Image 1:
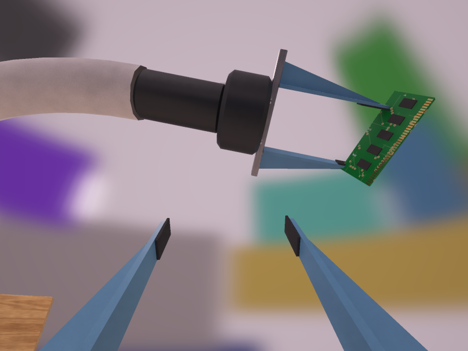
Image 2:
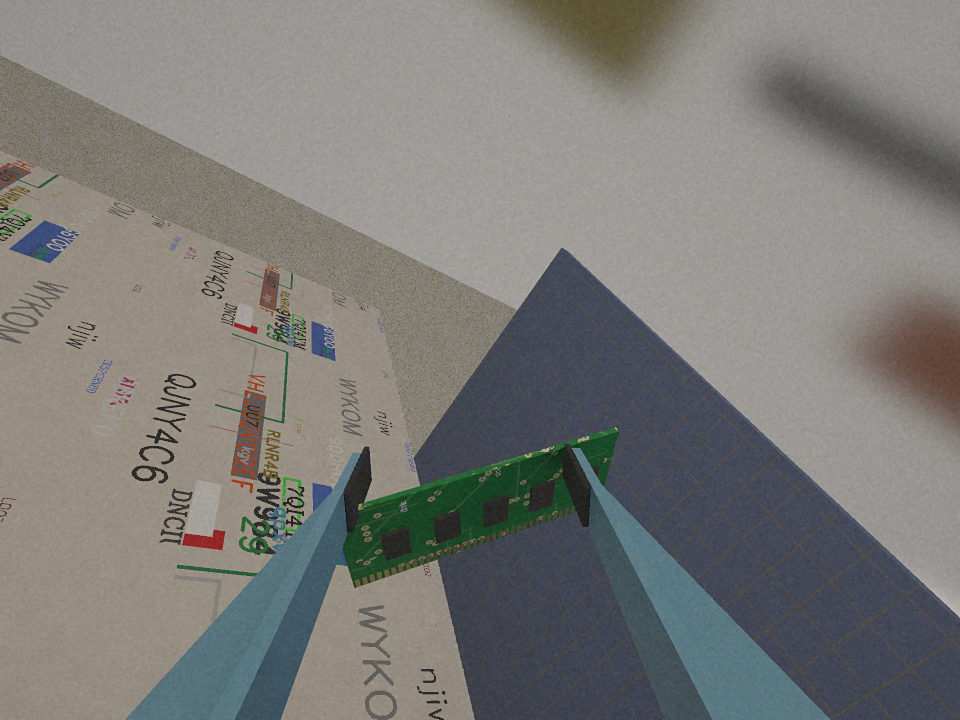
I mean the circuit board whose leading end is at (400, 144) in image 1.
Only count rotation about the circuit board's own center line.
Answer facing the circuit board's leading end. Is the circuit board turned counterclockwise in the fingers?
no

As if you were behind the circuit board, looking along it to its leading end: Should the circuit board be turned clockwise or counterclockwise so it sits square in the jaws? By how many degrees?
19° clockwise

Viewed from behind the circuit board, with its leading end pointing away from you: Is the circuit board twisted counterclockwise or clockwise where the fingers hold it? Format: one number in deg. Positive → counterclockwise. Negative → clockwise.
+19
